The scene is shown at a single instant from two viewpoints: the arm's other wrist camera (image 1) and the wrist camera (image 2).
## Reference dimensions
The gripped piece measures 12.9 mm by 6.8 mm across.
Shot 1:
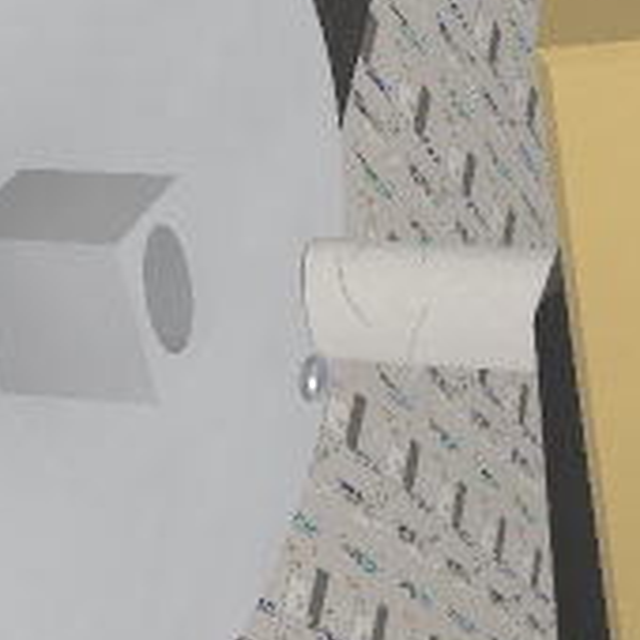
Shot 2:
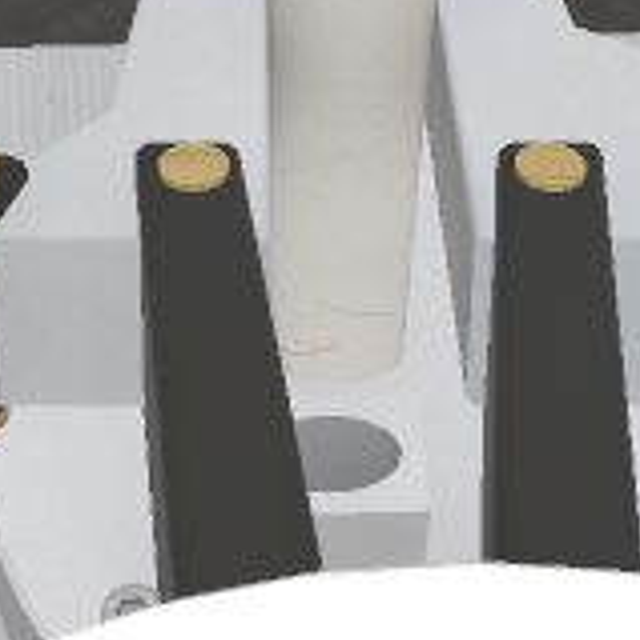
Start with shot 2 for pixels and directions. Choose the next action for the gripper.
Twist the gripped piece 2 degrees counterclockwise, as seen from its back end. Then guide it straight in.

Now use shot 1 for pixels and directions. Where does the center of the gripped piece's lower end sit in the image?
[317, 297]

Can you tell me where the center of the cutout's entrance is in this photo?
[169, 289]

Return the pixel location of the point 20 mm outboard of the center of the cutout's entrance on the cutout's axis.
[359, 301]

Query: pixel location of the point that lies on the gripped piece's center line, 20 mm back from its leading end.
[517, 309]

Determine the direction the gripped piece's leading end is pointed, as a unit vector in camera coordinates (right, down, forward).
[-0.97, -0.01, 0.26]

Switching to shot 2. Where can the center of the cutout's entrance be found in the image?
[327, 453]

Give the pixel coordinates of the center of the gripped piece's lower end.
[332, 354]

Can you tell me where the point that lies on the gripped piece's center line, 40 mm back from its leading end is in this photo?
[348, 53]

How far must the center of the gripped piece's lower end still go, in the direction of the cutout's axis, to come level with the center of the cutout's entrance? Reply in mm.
16 mm

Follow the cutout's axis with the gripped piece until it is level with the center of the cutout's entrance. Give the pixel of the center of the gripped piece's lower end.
[327, 451]

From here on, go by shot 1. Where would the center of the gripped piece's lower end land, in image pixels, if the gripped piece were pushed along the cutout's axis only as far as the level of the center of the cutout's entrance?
[170, 288]
